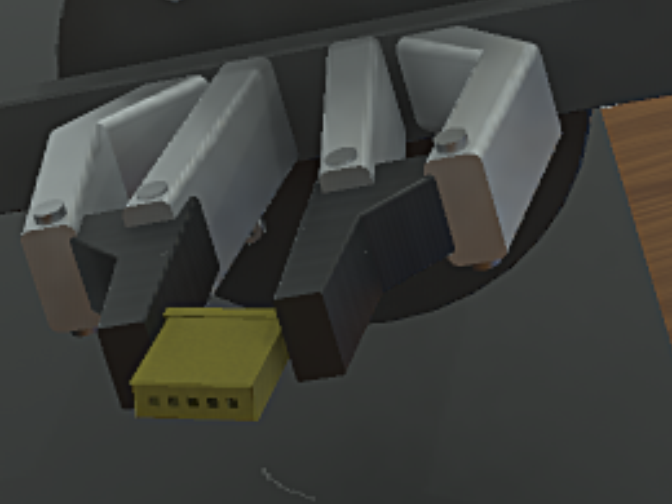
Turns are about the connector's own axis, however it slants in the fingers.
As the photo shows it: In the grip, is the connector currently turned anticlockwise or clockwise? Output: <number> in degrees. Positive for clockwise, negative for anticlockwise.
8
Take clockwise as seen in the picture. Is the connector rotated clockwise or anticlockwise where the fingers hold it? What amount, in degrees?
8° clockwise
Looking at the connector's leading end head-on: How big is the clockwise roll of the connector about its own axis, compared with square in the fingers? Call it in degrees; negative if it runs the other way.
8
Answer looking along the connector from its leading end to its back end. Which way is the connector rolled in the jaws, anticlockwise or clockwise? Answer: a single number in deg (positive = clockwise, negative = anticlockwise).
8
